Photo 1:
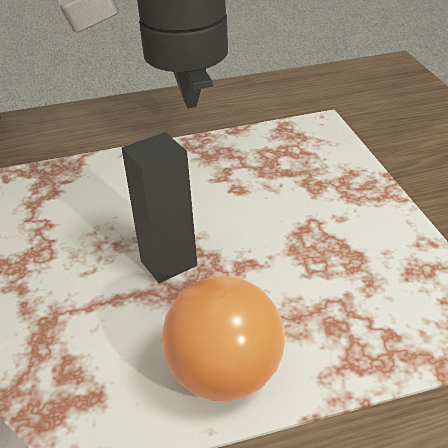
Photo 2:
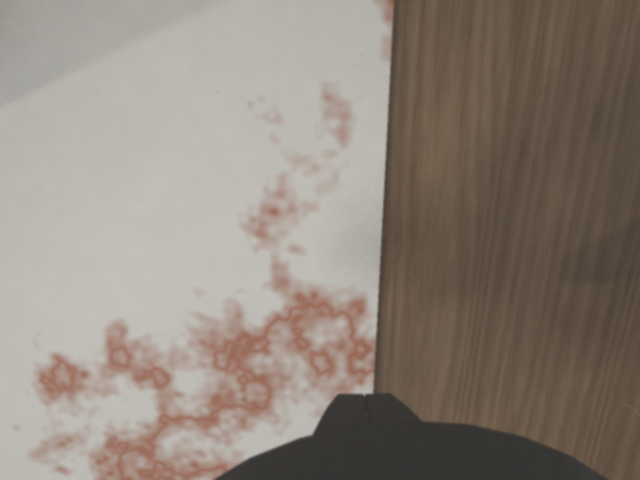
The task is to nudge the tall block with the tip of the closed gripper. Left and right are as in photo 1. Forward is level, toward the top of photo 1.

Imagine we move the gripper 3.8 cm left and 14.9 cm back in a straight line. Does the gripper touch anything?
Yes
